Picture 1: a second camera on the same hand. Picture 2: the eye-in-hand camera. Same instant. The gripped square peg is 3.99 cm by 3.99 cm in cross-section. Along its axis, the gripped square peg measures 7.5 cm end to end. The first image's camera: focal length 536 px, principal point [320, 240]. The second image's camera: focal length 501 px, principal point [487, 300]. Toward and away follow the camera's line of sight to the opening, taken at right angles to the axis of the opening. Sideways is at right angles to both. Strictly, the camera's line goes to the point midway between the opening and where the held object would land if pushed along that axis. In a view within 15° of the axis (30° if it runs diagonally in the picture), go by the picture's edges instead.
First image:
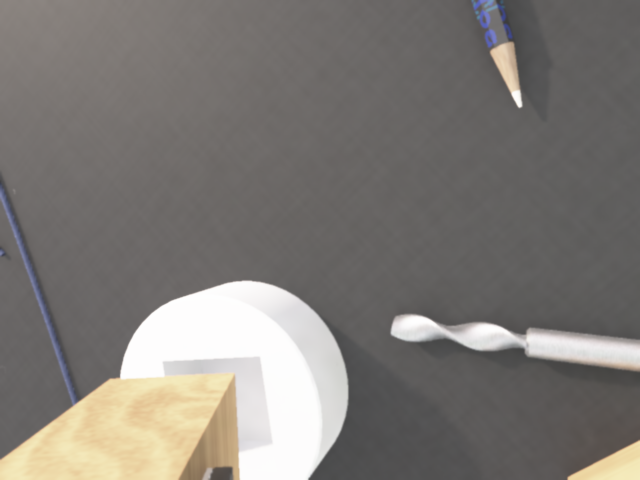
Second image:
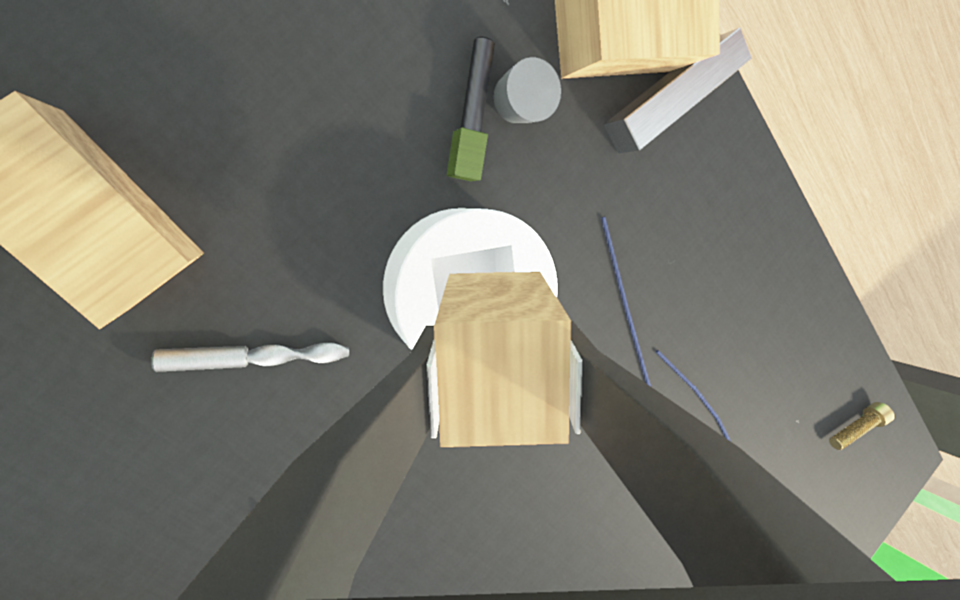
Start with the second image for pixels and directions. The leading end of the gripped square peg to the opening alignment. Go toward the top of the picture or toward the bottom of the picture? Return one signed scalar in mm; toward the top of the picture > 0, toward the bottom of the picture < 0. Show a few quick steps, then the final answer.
Tip at [495, 316], opening at [477, 293]
Gap along the axis ≈ 30.6 mm
Pushed straight in, it lands at [472, 303]
Its miss has a component of 11.2 px toward the bottom of the picture
Scale that way ≈ 1.99 px/mm
Offset = 11.2 / 1.99 = 5.6 mm
Answer: 5.6

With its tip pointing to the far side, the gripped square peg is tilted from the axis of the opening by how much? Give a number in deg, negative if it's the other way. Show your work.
Tip at [495, 316]
50 mm back along its center line: [500, 356]
If it were straight, that would be at [549, 345]
The difference has a component of 34.1 px to the near side
At about 2.46 px/mm, that's 34.1 / 2.46 = 13.9 mm
Its back end leans asin(13.9 / 50) = 16° that way, so its tip points to the far side
Answer: 16

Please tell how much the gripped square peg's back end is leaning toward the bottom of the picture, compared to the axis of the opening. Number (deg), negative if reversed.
13

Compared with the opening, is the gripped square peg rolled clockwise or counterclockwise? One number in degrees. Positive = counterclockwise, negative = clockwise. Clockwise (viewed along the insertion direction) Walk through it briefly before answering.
Across its tip, its midline runs from [451, 317] to [540, 314]
Matched to the opening, that would run from [451, 321] to [540, 310]
So it's rolled about 5° clockwise
Answer: -5
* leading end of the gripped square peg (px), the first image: [176, 437]
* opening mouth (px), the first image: [217, 414]
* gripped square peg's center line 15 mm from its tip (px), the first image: [163, 457]
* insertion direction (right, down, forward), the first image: [0.34, -0.08, 0.94]
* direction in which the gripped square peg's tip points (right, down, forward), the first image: [-0.02, -0.02, 1.00]
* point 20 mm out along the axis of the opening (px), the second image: [492, 300]
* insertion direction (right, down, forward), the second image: [-0.37, -0.18, 0.91]
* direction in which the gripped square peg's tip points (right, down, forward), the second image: [-0.01, -0.25, 0.97]
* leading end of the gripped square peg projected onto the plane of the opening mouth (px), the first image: [223, 402]
